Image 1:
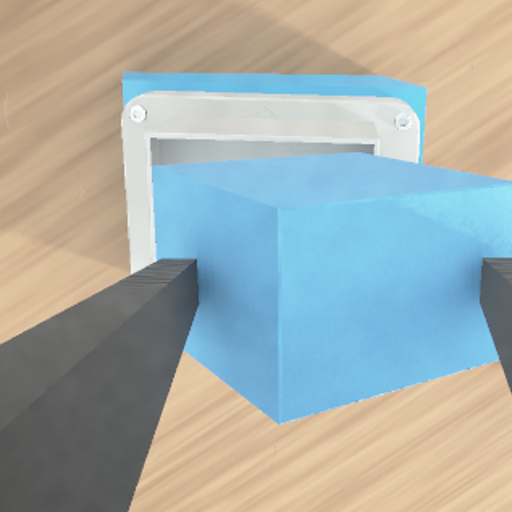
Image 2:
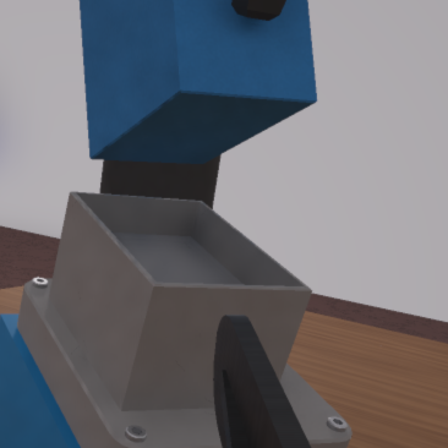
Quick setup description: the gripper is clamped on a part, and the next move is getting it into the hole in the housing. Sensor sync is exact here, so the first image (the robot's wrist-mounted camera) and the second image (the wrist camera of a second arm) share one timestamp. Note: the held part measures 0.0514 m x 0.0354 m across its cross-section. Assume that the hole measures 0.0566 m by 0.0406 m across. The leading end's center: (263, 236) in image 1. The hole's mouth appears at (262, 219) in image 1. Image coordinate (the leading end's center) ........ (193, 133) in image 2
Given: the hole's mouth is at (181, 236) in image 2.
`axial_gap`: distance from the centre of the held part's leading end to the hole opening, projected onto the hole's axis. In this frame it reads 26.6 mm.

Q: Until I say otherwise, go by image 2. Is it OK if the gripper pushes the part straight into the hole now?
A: No. Tilt the part's rear end 19° to the right and 30° nearer to the camera, pivoting on its leading end. Shift the part 3.8 mm to the right. Then guide it straight in.
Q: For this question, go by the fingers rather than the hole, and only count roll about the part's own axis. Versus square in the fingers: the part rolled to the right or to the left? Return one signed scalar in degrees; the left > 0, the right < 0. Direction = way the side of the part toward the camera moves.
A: 1
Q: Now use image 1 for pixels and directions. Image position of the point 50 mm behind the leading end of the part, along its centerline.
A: (404, 293)
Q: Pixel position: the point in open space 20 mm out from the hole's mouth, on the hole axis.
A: (254, 240)
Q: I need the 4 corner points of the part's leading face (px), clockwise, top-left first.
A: (152, 167), (355, 153), (352, 292), (161, 329)
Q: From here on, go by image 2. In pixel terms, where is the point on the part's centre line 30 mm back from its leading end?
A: (184, 18)
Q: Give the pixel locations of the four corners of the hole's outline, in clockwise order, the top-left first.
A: (75, 192), (200, 201), (305, 286), (156, 282)
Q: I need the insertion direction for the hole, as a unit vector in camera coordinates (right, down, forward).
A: [-0.18, 0.88, 0.44]
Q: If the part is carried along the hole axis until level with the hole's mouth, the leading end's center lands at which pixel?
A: (168, 231)
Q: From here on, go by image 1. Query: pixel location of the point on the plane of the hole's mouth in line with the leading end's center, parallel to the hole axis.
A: (273, 209)
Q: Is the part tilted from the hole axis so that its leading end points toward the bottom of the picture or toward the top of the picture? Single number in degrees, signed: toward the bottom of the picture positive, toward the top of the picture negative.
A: 1
